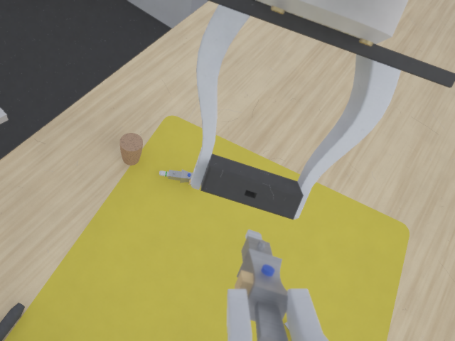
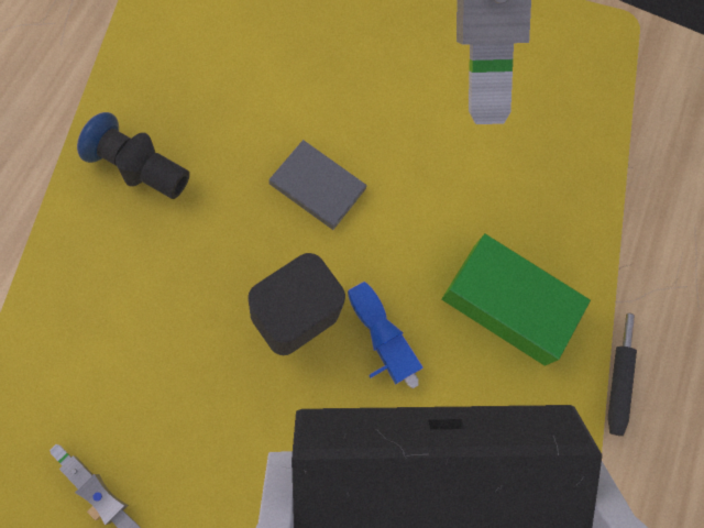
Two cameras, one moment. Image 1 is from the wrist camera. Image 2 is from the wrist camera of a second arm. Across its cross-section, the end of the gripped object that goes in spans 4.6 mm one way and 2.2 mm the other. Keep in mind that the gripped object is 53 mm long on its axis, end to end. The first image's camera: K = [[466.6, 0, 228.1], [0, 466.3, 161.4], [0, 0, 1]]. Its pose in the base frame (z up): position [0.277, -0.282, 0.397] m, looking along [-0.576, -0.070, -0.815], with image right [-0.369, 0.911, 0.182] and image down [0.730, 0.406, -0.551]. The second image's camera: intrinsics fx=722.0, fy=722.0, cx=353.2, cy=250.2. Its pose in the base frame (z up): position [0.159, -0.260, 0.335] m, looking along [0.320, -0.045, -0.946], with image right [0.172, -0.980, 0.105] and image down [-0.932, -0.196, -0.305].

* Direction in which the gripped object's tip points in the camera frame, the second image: [0.03, 0.94, 0.34]
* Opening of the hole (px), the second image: [446, 424]
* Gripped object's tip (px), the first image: [252, 233]
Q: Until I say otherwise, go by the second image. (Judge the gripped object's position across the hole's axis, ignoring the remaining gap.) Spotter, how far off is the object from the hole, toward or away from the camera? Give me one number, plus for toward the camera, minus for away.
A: +2 mm
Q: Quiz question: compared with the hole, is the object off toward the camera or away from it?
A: Toward it
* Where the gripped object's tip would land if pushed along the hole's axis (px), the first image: [246, 186]
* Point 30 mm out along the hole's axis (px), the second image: [456, 222]
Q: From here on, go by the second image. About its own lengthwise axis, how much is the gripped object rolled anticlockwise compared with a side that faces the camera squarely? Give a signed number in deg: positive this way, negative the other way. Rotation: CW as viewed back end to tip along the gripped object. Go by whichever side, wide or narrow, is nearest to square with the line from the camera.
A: 10.2
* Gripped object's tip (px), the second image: [488, 122]
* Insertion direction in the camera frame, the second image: [0.00, 0.94, 0.34]
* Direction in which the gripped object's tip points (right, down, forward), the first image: [-0.04, -0.32, 0.95]
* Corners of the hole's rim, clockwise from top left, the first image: [246, 189], [257, 193], [254, 198], [244, 195]
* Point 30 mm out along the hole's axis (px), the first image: [255, 225]
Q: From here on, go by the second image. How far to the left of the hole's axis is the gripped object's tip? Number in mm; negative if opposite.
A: -3
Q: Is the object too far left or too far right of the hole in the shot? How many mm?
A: Right, 3 mm
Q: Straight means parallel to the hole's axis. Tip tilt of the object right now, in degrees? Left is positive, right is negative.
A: -1.7°
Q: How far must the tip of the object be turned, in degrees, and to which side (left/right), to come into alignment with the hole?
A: 1.7 degrees, left
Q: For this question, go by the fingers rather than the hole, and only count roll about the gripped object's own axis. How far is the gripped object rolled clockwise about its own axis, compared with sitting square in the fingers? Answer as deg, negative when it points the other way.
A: 19.3
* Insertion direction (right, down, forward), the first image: [-0.01, -0.31, 0.95]
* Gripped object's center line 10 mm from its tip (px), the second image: [491, 34]
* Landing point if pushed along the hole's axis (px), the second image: [469, 435]
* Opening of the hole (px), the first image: [250, 194]
